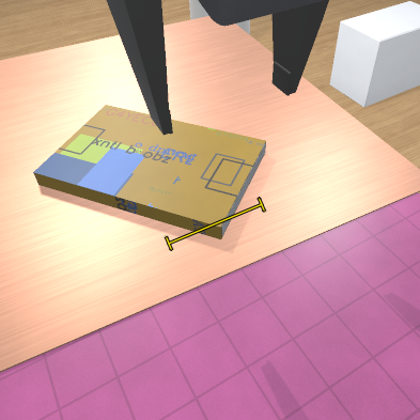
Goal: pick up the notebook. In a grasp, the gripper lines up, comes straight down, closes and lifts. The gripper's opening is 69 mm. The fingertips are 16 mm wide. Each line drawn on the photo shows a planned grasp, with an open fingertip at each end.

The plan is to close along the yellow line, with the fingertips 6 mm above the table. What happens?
It slips out as the fingers close.
